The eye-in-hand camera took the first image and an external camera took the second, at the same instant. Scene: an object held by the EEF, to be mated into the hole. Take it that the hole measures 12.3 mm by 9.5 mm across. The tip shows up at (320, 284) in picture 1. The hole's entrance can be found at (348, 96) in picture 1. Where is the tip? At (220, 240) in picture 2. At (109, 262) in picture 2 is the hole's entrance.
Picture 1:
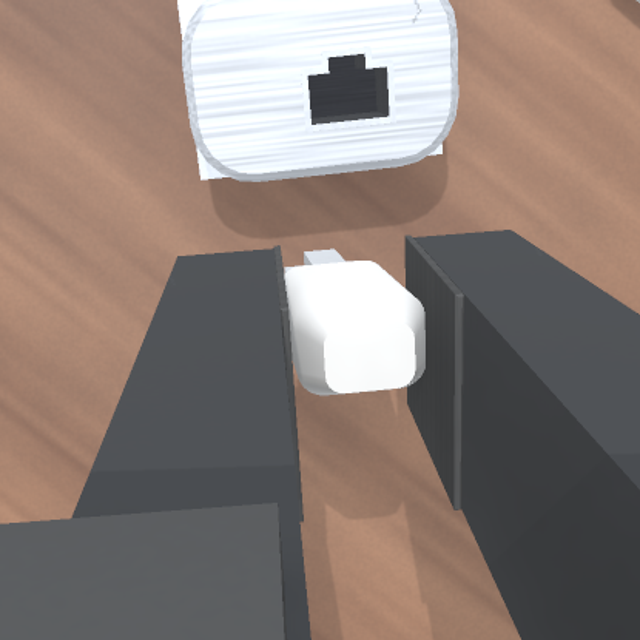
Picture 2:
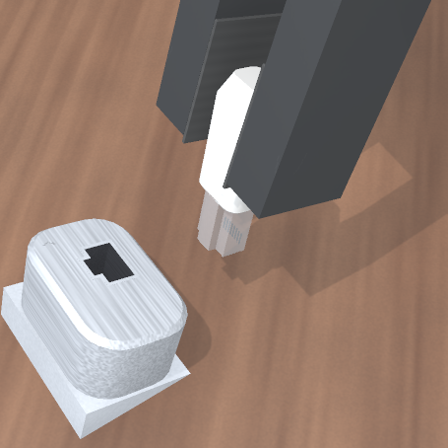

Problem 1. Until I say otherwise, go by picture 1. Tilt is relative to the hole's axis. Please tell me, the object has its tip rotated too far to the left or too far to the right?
Too far to the left.
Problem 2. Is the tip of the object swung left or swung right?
It's swung left.
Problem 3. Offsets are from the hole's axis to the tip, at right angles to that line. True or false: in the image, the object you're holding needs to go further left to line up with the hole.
False
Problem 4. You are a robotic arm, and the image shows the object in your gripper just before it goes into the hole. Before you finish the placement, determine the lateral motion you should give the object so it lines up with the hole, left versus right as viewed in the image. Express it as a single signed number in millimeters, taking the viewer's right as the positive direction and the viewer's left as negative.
+4.1 mm
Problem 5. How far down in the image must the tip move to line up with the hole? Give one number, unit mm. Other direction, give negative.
-28.6
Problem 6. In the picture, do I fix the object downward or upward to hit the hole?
Fix it upward in the picture.
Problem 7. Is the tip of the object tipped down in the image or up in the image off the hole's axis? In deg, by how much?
down, 3 degrees
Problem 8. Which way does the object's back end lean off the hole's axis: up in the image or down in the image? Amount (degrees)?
up, 3 degrees
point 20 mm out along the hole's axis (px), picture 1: (363, 101)
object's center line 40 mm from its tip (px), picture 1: (361, 345)
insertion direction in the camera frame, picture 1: [-0.02, -0.39, 0.92]
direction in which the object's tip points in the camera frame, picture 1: [-0.07, -0.33, 0.94]
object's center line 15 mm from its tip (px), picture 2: (231, 192)
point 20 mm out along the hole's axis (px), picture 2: (123, 198)
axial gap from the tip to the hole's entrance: 4.7 mm
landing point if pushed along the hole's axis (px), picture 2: (215, 253)
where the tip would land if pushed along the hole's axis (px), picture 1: (318, 277)
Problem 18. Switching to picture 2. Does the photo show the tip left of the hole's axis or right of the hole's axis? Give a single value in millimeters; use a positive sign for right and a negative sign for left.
+25.1
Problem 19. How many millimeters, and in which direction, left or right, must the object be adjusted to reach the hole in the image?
25.1 mm, left
